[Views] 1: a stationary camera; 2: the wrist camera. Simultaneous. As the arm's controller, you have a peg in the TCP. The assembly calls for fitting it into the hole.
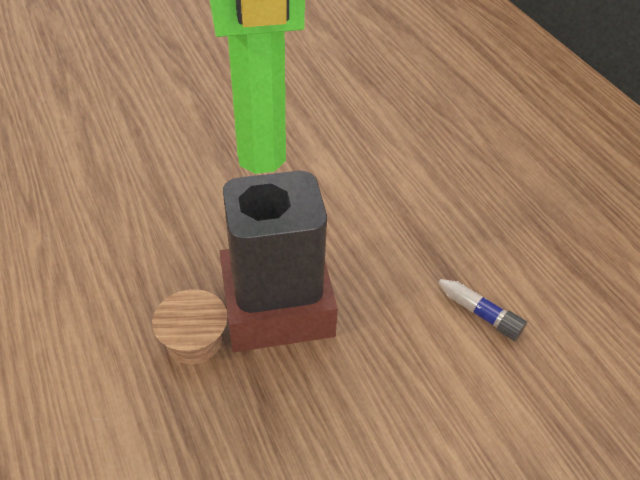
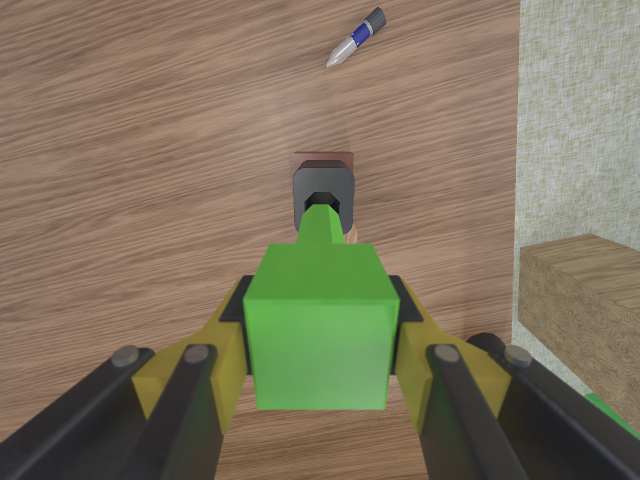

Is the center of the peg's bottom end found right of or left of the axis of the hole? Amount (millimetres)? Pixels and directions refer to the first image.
Left, 0.4 mm
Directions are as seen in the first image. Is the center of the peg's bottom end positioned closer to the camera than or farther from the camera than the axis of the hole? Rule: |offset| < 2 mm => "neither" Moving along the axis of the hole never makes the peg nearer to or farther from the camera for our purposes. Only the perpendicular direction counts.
neither
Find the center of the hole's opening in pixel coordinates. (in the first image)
(264, 201)
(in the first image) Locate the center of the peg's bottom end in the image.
(261, 157)
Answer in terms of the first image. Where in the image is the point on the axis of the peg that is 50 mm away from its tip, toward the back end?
(257, 78)
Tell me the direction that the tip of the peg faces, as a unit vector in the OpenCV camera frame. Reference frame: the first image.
[-0.03, 0.66, 0.75]
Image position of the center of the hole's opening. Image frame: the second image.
(322, 209)
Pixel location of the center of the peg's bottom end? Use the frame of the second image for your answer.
(320, 221)
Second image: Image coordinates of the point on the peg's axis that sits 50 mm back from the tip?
(320, 251)
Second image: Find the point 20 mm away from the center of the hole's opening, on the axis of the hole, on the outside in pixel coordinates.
(322, 216)
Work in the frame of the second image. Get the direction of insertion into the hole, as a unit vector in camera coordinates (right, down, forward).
[0.01, -0.37, 0.93]
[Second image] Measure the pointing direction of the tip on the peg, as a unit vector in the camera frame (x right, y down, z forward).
[0.00, -0.37, 0.93]
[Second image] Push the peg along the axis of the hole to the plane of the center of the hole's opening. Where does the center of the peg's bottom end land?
(320, 209)
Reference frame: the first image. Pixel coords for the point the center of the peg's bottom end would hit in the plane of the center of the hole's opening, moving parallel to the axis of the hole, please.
(263, 200)
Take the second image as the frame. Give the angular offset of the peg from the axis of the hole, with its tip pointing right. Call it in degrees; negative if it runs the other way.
0
